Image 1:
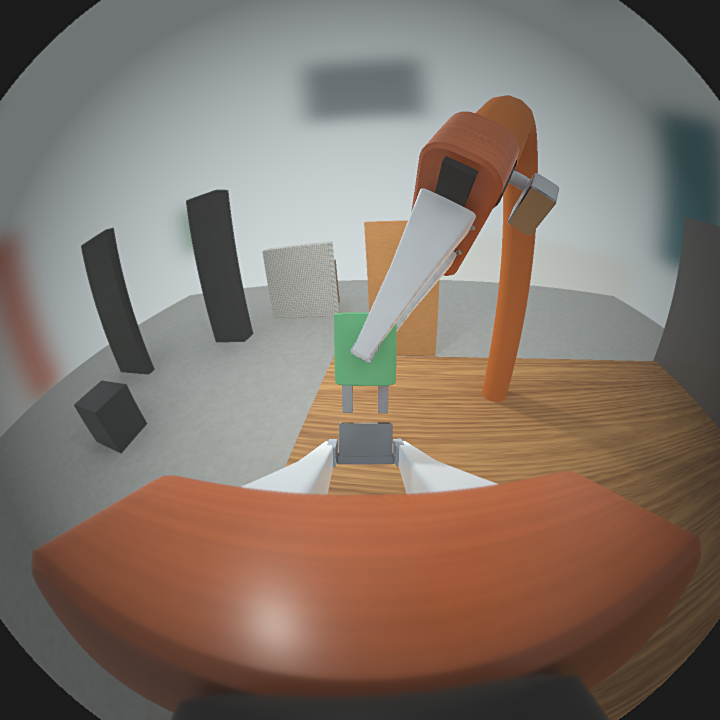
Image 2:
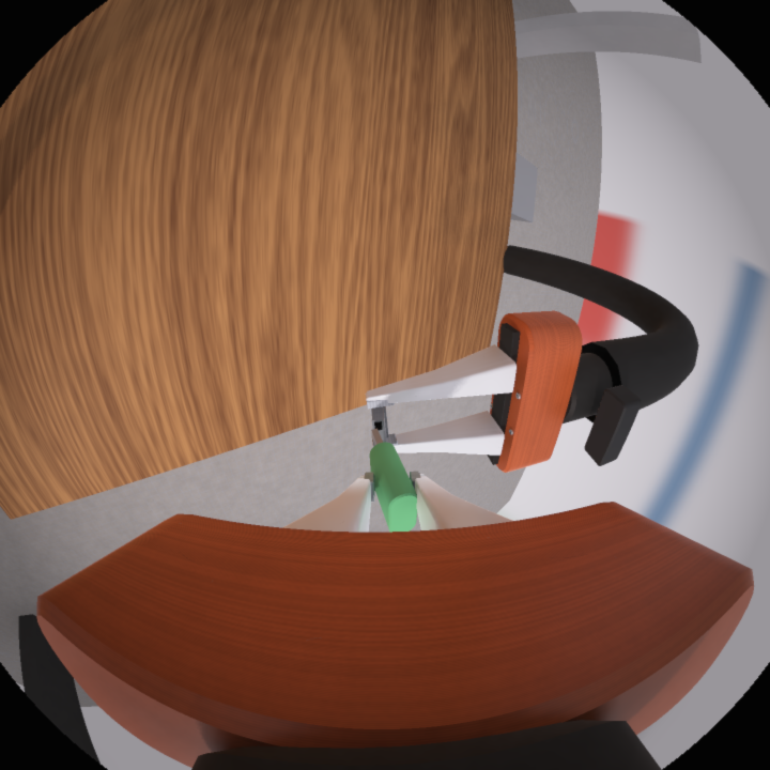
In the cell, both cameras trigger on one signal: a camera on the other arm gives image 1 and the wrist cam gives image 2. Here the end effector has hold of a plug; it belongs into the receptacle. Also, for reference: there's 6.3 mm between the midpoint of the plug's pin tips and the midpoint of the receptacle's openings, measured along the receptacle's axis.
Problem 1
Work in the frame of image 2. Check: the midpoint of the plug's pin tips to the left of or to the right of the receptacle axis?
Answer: left
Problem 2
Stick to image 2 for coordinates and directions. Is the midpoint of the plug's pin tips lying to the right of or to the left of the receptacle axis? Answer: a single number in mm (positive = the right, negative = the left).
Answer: -3.4
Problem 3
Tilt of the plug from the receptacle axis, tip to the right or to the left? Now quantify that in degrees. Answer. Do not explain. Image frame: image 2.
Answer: 15° left
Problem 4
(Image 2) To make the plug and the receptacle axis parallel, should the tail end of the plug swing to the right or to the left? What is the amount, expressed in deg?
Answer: 15° left
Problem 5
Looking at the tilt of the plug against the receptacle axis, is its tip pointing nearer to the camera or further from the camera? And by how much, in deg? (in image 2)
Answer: 1° further
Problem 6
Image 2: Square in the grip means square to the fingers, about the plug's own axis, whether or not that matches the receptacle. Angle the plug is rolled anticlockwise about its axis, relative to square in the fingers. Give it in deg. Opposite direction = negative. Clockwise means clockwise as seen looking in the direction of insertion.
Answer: 0
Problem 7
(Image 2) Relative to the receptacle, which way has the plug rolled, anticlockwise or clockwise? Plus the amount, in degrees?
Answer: 4° clockwise
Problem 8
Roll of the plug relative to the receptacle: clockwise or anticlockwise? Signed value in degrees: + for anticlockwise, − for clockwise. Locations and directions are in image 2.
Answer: -4
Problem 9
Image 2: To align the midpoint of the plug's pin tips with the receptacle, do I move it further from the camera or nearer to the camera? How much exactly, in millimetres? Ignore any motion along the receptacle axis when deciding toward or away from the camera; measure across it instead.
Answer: 0.5 mm nearer
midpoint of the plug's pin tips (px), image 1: [365, 412]
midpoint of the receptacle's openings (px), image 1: [365, 423]
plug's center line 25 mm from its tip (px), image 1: [365, 373]
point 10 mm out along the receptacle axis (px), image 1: [365, 406]
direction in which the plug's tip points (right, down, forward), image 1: [0.00, 0.99, 0.14]
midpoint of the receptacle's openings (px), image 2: [379, 438]
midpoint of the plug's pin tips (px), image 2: [374, 444]
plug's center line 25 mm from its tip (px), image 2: [385, 470]
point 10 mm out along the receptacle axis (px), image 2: [379, 448]
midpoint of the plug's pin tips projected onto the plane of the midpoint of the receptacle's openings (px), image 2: [375, 438]
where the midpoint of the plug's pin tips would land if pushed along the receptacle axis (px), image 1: [365, 422]
